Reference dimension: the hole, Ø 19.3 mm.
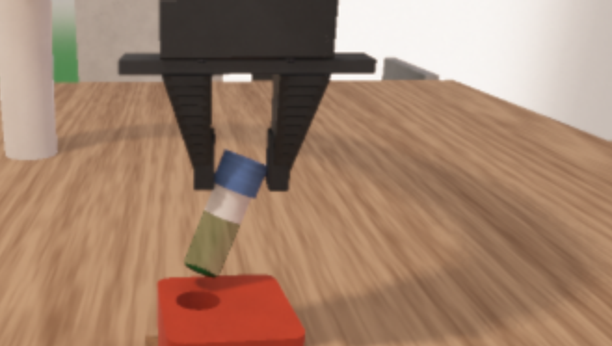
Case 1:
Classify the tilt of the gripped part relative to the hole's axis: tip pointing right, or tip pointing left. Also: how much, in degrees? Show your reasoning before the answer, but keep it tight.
Tip at (200, 270)
50 mm back along its center line: (243, 165)
If it were straight, that would be at (202, 160)
The difference has a component of 42.4 px right
At about 2.36 px/mm, that's 42.4 / 2.36 = 18.0 mm
Its upper end leans asin(18.0 / 50) = 21° that way, so its tip points left
Final answer: Left, 21°

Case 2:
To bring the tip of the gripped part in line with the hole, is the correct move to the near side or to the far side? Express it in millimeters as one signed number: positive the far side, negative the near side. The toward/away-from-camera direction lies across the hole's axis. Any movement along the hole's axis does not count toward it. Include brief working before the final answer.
Tip at (200, 270), hole at (198, 300)
Gap along the axis ≈ 7.4 mm
Pushed straight in, it lands at (200, 285)
Its miss has a component of 14.6 px to the far side
Scale that way ≈ 0.96 px/mm
Offset = 14.6 / 0.96 = 15.2 mm
Final answer: -15.2

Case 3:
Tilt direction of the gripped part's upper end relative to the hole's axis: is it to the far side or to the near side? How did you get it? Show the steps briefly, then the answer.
If it were straight, the gripped part would be seen about 67° from end-on
It's seen about 79° from end-on
Its upper end leans 79 - 67 = 12° to the far side, so its tip points to the near side
Final answer: Far side
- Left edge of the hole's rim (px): (175, 299)
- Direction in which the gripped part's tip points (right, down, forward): [-0.36, 0.91, 0.22]
